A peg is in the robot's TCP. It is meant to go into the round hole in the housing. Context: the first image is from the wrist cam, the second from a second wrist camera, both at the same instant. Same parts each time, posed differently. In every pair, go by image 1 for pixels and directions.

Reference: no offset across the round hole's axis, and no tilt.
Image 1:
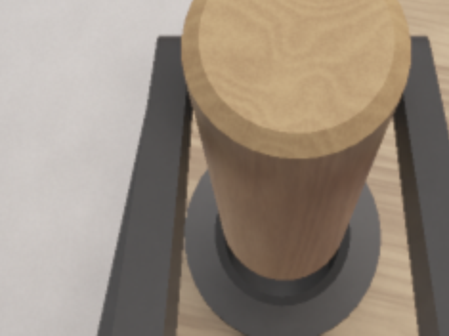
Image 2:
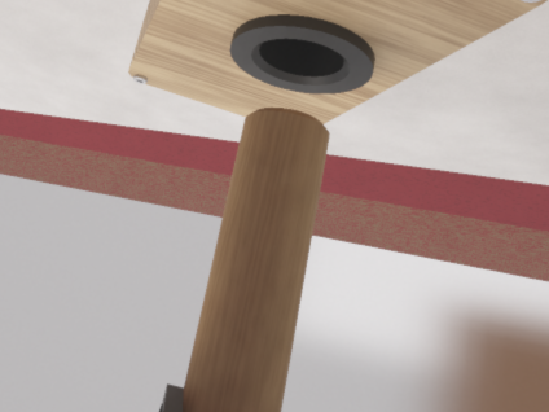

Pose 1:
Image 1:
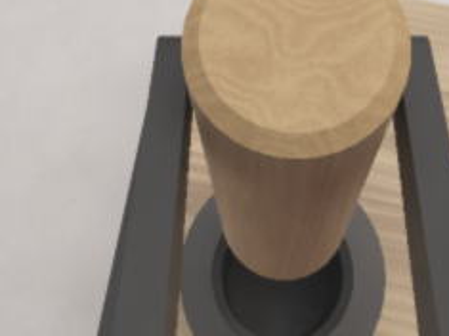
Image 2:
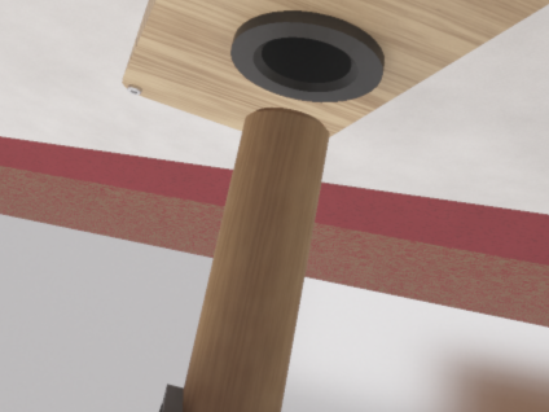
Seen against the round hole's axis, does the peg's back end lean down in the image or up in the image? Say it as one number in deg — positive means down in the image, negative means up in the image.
-4
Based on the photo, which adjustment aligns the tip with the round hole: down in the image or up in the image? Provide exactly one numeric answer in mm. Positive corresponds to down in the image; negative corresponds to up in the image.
10.0
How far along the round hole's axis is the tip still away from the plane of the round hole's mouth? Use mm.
13.3 mm

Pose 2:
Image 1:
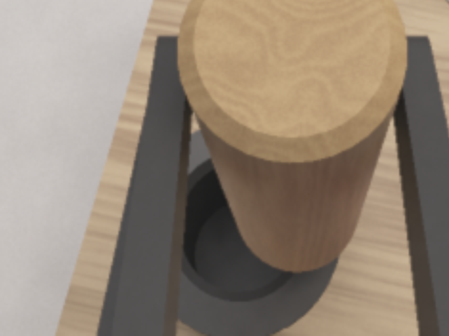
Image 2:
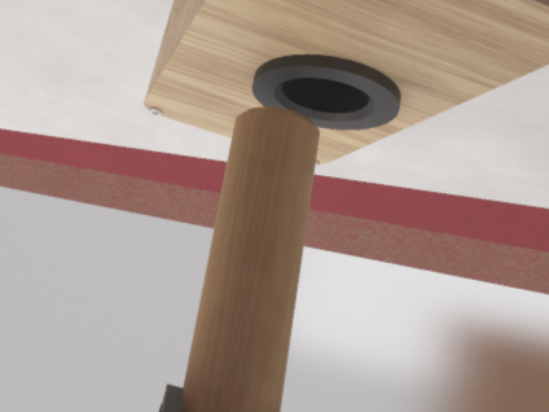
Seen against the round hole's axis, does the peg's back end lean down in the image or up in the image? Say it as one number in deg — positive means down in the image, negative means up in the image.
0
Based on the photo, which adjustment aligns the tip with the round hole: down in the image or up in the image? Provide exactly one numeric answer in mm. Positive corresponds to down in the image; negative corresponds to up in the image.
1.9
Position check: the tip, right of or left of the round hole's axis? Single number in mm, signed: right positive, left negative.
11.6
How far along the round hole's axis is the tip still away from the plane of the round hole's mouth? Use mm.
8.8 mm

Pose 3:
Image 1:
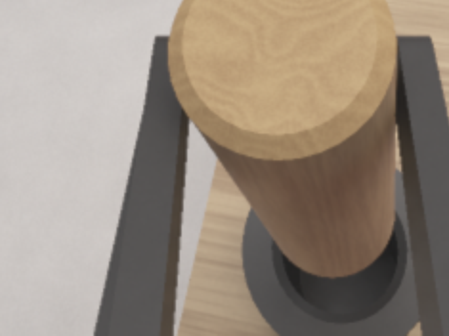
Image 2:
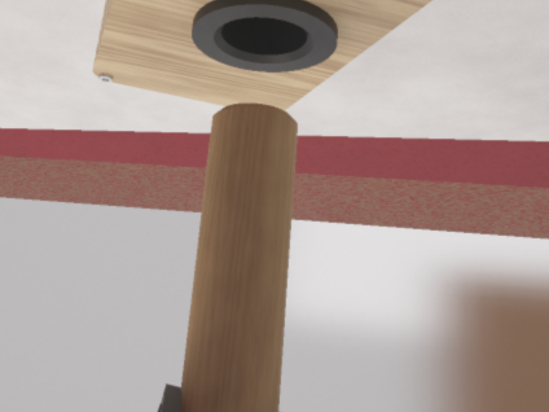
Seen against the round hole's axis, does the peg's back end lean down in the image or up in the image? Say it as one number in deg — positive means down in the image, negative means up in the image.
0
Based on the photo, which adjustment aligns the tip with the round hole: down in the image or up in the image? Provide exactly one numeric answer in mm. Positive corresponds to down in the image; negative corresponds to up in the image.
3.6
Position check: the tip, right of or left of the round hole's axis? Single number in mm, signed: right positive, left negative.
-0.1
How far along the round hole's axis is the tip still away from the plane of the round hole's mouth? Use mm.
22.0 mm

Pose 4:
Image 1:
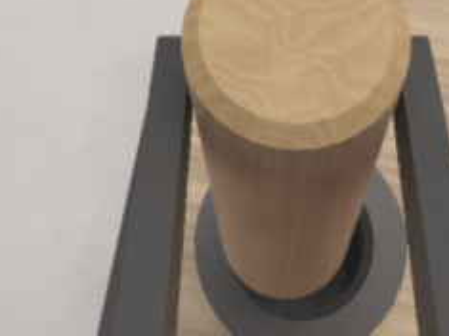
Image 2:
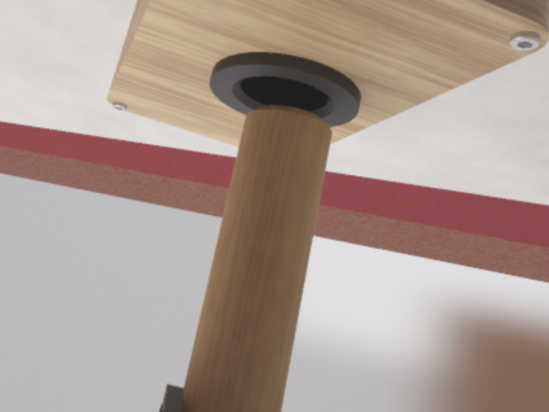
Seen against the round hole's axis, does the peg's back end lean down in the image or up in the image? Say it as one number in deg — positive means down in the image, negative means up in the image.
-2
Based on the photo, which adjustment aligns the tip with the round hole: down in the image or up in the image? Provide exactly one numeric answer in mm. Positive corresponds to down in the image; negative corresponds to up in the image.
0.6
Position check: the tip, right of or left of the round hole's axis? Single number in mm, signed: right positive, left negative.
-3.2
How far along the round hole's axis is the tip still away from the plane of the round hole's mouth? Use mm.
5.0 mm

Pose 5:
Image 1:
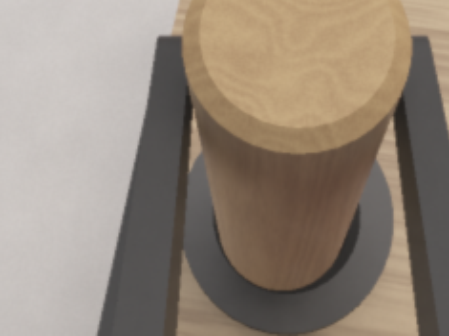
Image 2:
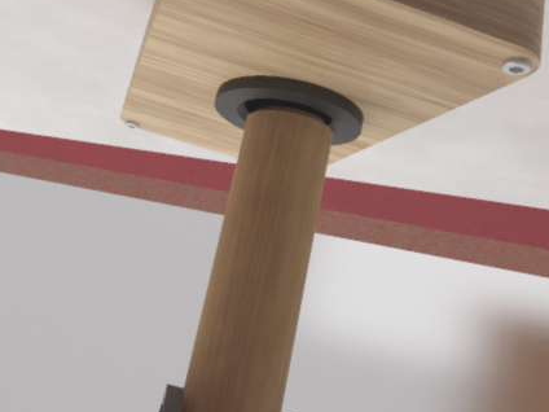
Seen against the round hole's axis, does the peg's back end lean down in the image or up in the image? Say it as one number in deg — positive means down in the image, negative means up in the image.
-1
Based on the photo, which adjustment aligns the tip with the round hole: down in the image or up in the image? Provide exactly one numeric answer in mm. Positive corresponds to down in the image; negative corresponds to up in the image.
-2.1
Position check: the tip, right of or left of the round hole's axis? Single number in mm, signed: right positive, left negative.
-1.1
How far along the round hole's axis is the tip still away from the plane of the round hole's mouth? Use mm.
0.8 mm
